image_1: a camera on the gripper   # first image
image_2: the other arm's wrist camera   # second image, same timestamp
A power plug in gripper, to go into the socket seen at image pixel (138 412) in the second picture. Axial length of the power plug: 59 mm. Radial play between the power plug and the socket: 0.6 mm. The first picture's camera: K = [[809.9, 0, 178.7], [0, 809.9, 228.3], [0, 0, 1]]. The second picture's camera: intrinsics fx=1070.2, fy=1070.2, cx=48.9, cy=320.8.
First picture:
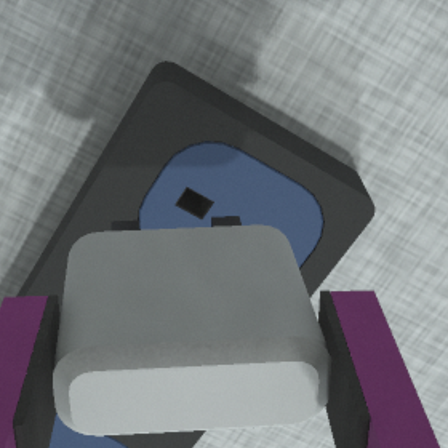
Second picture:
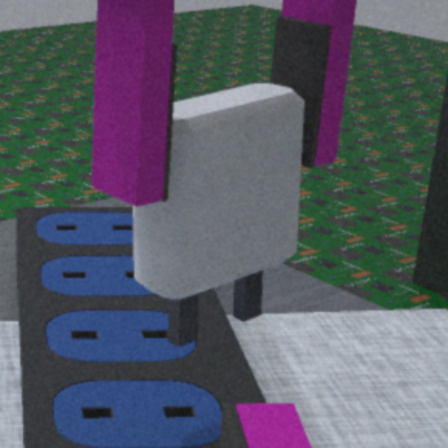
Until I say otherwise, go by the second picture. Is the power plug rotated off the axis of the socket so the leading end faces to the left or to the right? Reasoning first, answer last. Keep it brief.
Leading end at (215, 329)
50 mm back along its center line: (219, 138)
If it were straight, that would be at (232, 138)
The difference has a component of 13.3 px to the left
At about 4.29 px/mm, that's 13.3 / 4.29 = 3.1 mm
Its tail end leans asin(3.1 / 50) = 4° that way, so its leading end points to the right
=> right
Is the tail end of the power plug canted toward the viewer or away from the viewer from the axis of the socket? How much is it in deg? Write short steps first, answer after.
Leading end at (215, 329)
50 mm back along its center line: (219, 138)
If it were straight, that would be at (232, 138)
The difference has a component of 0.9 px toward the viewer
At about 1.12 px/mm, that's 0.9 / 1.12 = 0.8 mm
Its tail end leans asin(0.8 / 50) = 1° that way, so its leading end points away from the viewer
=> toward, 1°
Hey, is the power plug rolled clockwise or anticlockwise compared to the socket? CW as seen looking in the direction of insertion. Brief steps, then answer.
Across its leading end, its midline runs from (173, 345) to (255, 314)
Matched to the socket, that would run from (160, 333) to (270, 325)
So it's rolled about 32° anticlockwise
=> anticlockwise
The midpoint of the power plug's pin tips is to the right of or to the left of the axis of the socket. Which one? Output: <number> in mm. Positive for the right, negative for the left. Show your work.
Leading end at (215, 329), socket at (138, 412)
Gap along the axis ≈ 25.8 mm
Pushed straight in, it lands at (208, 417)
Its miss has a component of 69.9 px to the right
Scale that way ≈ 3.78 px/mm
Offset = 69.9 / 3.78 = 18.5 mm
=> +18.5
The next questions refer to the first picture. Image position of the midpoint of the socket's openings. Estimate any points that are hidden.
(230, 223)
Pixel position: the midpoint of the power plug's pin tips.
(175, 225)
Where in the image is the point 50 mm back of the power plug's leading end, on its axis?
(190, 363)
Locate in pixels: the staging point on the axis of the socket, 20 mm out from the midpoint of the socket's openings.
(235, 260)
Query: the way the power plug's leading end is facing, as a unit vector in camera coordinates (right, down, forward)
[-0.06, -0.47, 0.88]
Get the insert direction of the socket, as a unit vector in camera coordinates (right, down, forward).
[0.00, -0.44, 0.90]
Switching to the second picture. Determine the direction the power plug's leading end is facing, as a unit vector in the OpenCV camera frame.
[0.05, 0.90, 0.43]
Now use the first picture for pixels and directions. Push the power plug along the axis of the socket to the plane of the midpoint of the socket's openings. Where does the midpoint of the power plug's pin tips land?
(176, 180)
